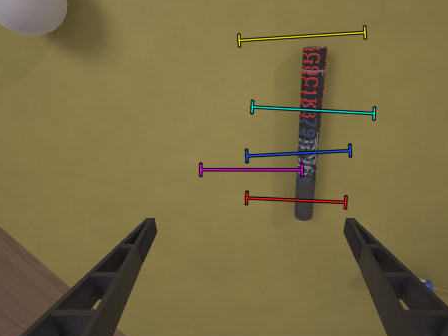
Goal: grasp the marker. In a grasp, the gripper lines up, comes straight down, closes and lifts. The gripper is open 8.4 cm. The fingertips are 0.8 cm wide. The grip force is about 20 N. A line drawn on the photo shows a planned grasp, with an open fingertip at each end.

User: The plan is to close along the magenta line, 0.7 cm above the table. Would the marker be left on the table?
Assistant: Yes
